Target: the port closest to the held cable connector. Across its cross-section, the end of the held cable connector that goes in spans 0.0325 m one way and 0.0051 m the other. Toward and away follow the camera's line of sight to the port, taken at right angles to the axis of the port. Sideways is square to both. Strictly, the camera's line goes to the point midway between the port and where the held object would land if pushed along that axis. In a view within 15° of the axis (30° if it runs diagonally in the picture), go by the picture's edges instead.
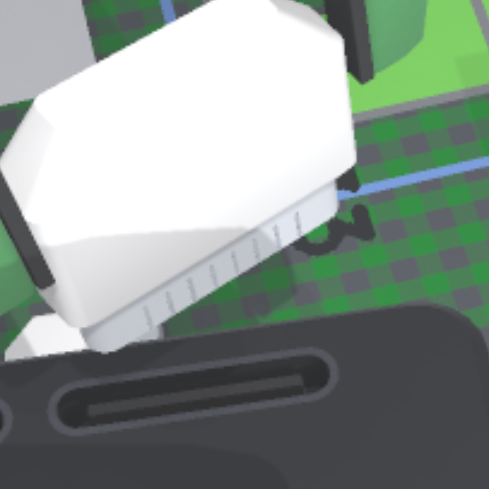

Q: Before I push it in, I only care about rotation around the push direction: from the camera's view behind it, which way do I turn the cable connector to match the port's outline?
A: Clockwise
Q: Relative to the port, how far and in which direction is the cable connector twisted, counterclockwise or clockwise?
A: It's twisted 30° counterclockwise.
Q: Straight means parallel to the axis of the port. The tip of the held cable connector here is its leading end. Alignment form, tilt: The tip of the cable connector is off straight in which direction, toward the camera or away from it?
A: The tip is off straight by 2° toward the camera.
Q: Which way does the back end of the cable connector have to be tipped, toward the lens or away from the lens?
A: Toward the lens
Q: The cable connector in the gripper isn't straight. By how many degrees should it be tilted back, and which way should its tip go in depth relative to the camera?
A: 2°, tip away from the camera
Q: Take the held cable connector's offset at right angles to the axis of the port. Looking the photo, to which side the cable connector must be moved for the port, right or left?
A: Left
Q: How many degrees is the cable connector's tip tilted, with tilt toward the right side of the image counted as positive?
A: -2°
